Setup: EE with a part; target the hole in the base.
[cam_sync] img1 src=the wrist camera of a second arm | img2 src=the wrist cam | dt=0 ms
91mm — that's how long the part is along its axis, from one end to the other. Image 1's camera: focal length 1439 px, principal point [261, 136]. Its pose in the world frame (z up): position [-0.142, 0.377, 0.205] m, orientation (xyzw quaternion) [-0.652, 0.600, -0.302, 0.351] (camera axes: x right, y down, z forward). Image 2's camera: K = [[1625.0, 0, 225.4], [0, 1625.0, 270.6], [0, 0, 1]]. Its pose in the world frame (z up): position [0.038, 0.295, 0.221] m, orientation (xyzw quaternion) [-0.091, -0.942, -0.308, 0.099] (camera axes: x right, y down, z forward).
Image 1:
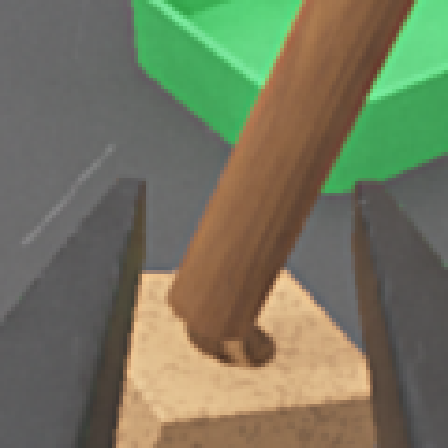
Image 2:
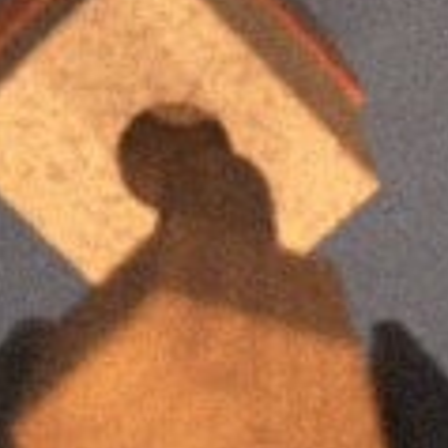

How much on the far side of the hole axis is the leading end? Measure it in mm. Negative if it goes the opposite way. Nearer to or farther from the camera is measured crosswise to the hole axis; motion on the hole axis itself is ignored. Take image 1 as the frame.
-5
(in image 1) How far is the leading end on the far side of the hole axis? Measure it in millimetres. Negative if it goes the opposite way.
-5
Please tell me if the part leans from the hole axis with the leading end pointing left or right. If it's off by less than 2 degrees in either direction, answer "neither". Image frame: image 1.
left
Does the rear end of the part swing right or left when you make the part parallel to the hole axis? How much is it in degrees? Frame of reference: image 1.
7 degrees left
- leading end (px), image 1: [210, 310]
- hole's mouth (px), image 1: [231, 339]
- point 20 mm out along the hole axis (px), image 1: [268, 226]
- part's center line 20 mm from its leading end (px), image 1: [263, 199]
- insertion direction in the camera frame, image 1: [-0.28, 0.87, 0.40]
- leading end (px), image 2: [217, 205]
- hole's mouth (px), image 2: [174, 158]
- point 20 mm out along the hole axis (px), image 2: [170, 210]
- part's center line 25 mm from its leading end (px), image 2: [215, 253]
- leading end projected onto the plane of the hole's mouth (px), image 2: [217, 189]
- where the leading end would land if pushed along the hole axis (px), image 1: [198, 346]
